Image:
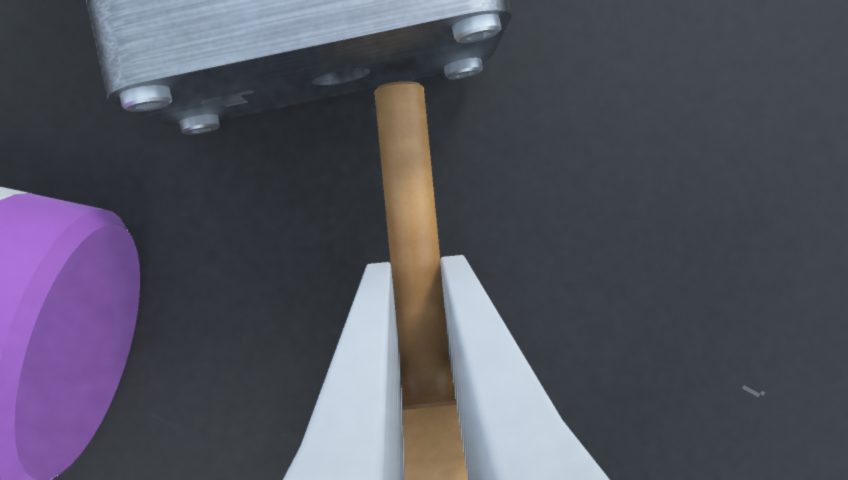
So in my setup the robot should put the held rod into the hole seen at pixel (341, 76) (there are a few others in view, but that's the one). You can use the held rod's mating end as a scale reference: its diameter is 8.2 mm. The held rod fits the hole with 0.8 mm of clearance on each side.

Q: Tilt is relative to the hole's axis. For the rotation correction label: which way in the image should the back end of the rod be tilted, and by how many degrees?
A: Right, 7°

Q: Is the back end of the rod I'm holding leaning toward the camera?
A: Yes.

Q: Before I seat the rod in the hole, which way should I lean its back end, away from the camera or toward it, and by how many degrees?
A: Away from the camera, by 2 degrees.

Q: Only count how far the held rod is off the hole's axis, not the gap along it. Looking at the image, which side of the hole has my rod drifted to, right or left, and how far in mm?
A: Right, 9.0 mm
